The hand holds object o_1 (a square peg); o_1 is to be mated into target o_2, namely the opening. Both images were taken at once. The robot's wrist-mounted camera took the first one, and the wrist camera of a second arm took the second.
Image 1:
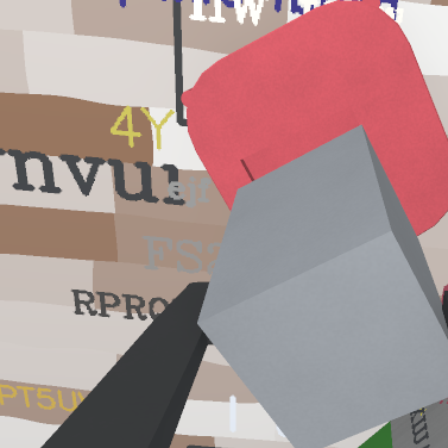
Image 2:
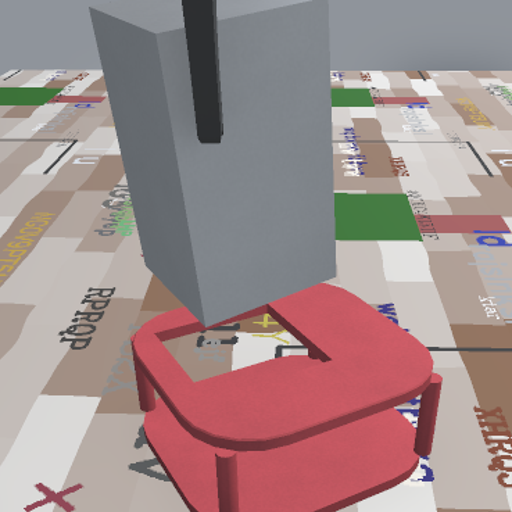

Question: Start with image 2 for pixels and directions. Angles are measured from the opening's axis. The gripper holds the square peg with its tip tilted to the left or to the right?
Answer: The tip is tilted to the right.
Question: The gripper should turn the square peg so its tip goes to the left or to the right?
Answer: So the tip goes to the left.
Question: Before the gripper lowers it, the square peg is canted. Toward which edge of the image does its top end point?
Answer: Left
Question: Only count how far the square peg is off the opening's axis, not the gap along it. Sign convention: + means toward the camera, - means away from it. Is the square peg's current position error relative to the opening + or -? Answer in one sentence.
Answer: The error is +.
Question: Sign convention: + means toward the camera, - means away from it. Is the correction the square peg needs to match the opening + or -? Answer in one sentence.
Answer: The correction is -.
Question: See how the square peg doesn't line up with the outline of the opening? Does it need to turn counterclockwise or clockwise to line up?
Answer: clockwise
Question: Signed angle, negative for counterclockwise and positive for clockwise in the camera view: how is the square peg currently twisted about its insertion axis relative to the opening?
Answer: -1.5°
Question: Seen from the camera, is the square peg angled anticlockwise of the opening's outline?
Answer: Yes
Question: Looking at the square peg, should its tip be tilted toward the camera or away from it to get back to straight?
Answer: toward
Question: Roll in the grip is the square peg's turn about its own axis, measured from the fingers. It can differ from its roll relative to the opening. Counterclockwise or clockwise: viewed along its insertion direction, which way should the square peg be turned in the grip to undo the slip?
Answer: It should be turned clockwise in the grip.
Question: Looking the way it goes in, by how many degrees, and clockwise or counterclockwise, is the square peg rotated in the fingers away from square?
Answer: It's rotated 29.3° counterclockwise away from square.
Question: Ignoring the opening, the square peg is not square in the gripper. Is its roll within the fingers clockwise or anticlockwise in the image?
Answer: Anticlockwise
